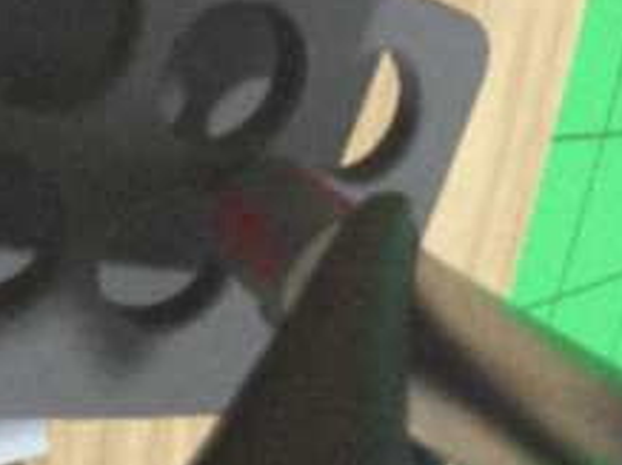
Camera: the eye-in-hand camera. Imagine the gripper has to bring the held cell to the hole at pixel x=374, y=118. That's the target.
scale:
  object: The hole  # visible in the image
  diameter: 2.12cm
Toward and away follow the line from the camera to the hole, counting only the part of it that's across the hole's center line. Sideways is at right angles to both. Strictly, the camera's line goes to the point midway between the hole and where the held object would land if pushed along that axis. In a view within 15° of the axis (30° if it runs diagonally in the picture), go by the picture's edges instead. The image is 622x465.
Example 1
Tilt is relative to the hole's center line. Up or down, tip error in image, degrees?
Up 2°
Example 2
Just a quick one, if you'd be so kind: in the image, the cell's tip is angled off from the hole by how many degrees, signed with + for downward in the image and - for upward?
-2°
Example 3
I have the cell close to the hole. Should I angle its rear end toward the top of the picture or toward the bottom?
Top
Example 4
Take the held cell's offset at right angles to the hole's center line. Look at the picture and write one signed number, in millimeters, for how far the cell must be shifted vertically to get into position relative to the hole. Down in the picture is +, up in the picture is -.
-20.9 mm
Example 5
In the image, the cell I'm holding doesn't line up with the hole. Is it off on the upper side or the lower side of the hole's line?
lower
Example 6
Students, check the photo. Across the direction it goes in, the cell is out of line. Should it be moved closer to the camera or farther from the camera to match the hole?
Farther
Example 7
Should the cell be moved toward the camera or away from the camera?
away from the camera
